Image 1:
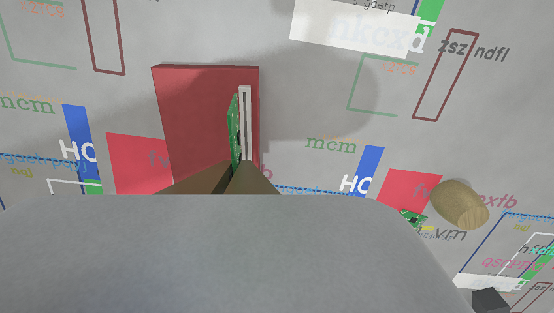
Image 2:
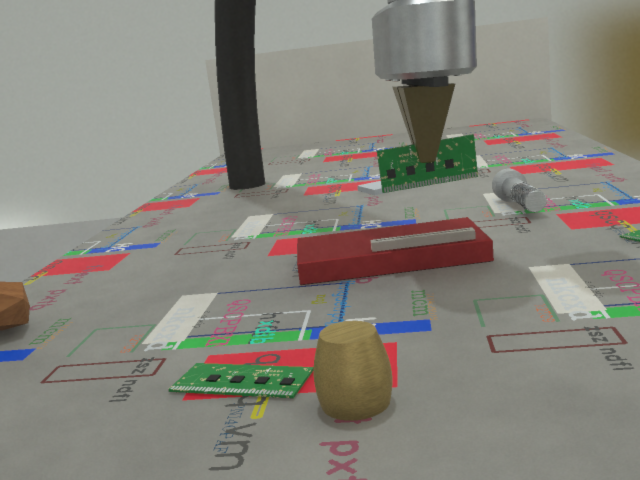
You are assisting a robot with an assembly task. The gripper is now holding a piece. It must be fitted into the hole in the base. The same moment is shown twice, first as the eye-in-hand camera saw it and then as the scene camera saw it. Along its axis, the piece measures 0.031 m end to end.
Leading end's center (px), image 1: (240, 150)
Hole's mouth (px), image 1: (245, 138)
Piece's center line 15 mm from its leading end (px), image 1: (238, 163)
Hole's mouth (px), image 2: (422, 234)
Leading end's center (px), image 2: (430, 184)
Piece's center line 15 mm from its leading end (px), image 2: (427, 164)
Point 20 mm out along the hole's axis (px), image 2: (420, 208)
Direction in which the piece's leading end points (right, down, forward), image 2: [0.16, 0.95, 0.28]
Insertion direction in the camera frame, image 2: [0.12, 0.96, 0.26]
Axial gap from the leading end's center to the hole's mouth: 3.62 cm
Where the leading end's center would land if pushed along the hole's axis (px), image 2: (434, 233)
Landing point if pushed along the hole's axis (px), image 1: (245, 127)

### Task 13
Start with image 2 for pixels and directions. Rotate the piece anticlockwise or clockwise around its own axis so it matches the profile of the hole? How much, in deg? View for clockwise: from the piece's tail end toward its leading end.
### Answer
Clockwise, 1 deg

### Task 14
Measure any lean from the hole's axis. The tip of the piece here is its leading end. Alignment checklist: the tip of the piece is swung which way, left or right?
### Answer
right

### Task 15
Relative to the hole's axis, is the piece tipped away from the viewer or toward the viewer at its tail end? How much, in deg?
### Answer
Toward, 2 deg

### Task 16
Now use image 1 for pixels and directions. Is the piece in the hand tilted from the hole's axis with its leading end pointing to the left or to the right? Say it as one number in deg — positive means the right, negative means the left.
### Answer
-2
